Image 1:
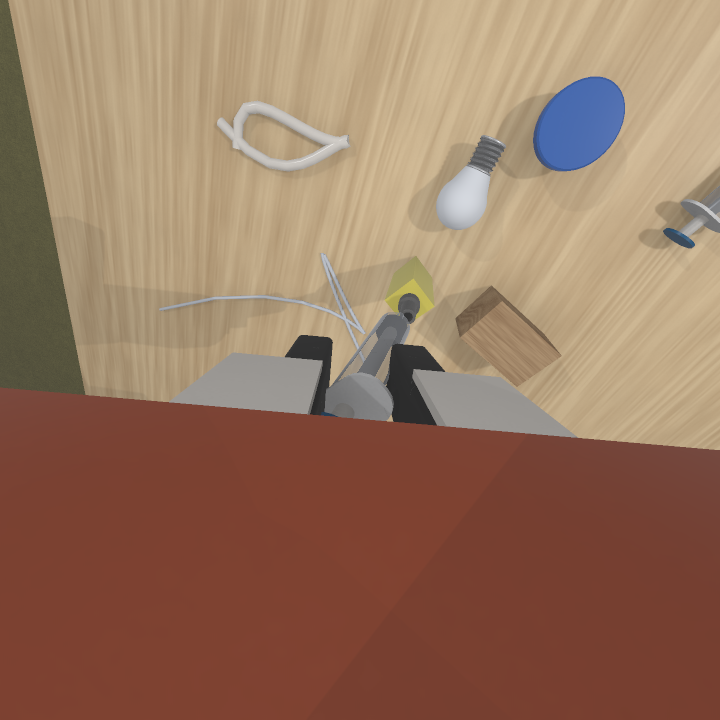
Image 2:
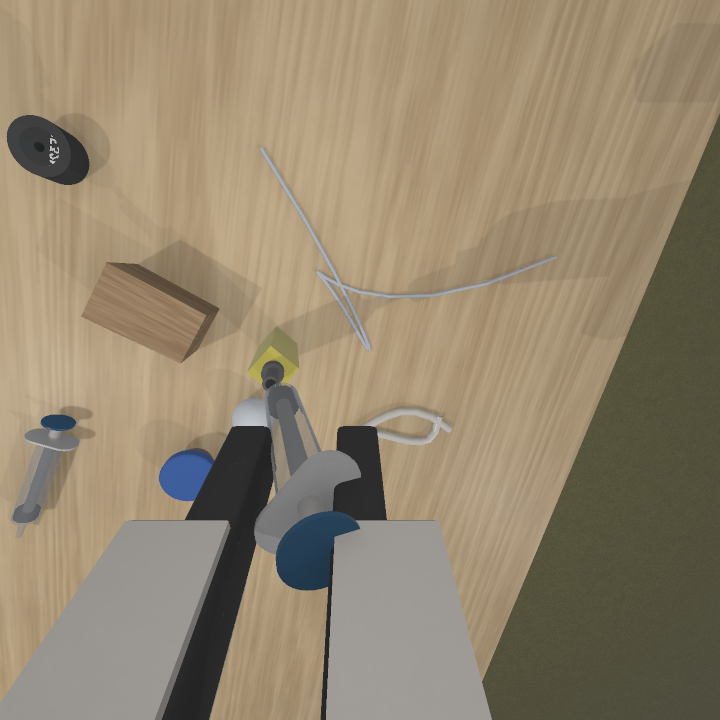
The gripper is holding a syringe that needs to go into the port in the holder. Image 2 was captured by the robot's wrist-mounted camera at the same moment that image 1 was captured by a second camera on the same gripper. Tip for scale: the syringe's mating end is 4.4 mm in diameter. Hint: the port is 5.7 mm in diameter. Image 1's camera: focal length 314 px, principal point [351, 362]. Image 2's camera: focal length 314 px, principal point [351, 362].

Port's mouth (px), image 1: [407, 317]
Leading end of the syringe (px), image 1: [400, 315]
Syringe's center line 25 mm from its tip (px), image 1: [391, 332]
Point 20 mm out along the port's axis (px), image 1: [405, 331]
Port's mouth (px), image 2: [270, 384]
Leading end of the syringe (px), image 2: [278, 385]
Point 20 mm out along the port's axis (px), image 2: [267, 398]
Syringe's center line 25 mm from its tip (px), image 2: [283, 404]
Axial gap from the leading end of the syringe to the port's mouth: 0 mm
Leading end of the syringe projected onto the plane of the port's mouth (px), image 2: [278, 385]
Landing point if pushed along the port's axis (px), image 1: [400, 315]

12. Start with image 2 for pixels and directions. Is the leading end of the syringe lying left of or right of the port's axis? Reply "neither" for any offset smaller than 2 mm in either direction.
Right

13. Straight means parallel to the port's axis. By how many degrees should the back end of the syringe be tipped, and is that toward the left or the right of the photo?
7°, toward the left.

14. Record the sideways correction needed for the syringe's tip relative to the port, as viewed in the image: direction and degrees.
Right, 7°

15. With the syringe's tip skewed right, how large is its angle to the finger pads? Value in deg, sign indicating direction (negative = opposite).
-17

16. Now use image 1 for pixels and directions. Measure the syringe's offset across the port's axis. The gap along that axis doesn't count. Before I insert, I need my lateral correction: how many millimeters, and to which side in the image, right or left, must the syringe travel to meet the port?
4 mm, right

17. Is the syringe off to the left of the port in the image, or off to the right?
It's off to the left.

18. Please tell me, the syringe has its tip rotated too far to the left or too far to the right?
Too far to the right.

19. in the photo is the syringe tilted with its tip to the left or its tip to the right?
right
